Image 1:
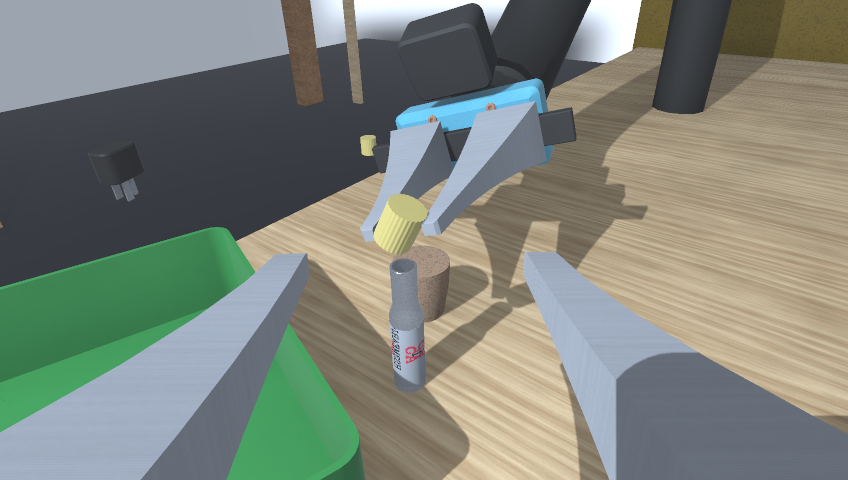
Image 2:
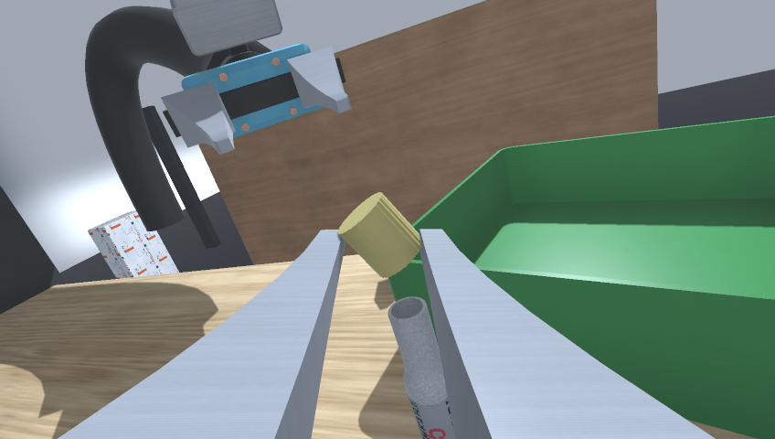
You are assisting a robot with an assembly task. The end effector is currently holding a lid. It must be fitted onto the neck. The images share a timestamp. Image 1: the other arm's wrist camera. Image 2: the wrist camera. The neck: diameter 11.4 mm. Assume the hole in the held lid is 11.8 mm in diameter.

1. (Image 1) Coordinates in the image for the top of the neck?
[403, 265]
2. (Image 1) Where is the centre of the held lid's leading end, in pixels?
[392, 239]
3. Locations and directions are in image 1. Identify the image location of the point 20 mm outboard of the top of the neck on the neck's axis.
[400, 223]
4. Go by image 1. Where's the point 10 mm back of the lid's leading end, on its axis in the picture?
[401, 221]
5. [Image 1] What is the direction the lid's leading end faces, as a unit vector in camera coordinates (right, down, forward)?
[-0.38, 0.70, 0.60]
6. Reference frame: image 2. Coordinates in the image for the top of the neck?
[406, 308]
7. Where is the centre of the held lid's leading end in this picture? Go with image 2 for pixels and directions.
[400, 256]
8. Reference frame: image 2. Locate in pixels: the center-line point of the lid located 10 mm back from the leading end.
[377, 231]
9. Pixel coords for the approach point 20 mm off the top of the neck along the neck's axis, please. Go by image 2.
[388, 246]
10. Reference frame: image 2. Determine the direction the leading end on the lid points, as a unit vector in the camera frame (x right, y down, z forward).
[0.66, 0.71, 0.27]
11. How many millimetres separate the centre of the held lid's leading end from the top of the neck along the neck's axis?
14 mm
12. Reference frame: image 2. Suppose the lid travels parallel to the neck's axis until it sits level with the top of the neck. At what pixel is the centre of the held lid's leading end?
[413, 298]
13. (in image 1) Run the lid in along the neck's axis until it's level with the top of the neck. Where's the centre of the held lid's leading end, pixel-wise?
[394, 269]
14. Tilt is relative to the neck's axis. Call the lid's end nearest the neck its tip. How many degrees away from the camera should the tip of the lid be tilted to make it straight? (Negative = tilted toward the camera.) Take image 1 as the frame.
-11°
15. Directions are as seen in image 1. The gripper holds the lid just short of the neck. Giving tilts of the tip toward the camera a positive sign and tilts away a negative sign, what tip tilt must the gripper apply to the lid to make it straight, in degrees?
+11°
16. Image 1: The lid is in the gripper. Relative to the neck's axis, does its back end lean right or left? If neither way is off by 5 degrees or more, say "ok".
Right
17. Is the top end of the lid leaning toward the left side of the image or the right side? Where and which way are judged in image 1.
Right side
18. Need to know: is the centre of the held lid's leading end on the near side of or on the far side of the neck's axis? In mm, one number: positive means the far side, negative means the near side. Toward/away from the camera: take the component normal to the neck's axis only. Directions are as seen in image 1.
-3
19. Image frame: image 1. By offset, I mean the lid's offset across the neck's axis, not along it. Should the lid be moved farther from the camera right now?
Yes
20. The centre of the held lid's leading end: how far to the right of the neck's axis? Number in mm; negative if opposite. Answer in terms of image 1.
-4
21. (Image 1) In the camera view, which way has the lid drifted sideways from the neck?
To the left
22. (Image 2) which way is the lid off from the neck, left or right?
right
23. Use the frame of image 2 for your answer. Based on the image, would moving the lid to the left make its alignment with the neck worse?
No
